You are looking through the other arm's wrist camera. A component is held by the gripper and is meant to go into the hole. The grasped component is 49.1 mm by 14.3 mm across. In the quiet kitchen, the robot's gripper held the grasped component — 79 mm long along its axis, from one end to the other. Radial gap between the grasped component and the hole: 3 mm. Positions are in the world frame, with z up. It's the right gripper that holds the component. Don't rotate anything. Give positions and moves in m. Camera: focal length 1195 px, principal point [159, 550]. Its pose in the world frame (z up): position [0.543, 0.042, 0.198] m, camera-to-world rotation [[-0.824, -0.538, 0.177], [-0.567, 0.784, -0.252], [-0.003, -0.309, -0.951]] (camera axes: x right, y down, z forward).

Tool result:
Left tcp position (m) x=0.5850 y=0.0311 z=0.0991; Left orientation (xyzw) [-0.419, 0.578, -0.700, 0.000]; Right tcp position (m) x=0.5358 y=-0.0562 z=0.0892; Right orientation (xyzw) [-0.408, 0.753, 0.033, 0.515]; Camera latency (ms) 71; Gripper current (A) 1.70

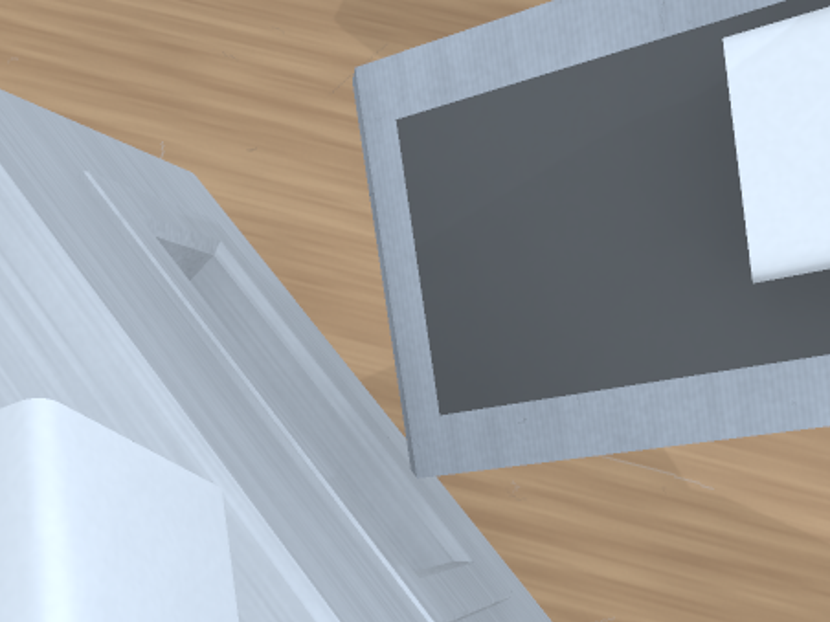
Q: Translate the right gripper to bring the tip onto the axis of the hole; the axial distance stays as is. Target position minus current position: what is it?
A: x=-0.0025 y=0.0028 z=0.0023
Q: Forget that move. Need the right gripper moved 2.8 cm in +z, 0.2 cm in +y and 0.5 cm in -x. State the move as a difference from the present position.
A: x=-0.0050 y=0.0020 z=0.0280
